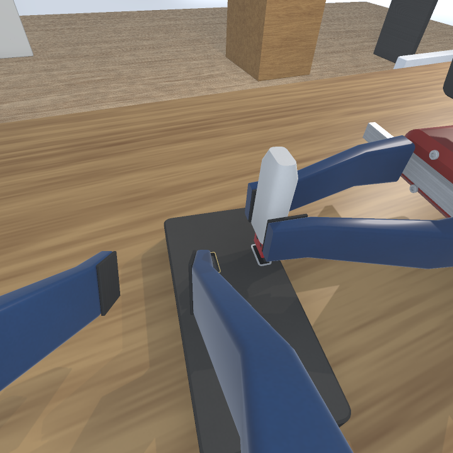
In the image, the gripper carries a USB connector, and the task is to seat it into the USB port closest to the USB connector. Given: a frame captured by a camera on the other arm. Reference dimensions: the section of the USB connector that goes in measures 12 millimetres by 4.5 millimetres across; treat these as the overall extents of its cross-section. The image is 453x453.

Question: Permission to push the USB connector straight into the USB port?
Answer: Yes. It's lined up and straight, so slide it straight in.

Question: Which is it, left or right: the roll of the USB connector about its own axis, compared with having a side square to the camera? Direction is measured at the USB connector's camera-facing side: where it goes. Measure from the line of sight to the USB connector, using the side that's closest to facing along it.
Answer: Right

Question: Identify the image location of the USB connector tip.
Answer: (261, 248)

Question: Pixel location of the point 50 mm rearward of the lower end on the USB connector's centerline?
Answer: (281, 162)

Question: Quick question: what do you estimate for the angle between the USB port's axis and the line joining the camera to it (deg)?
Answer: 41°

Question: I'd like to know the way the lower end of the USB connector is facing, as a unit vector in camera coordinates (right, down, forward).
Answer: [-0.07, 0.71, 0.70]

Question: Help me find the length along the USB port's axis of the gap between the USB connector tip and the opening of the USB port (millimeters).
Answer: 4.5 mm

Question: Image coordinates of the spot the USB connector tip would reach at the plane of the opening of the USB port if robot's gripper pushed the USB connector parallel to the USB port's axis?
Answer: (260, 254)
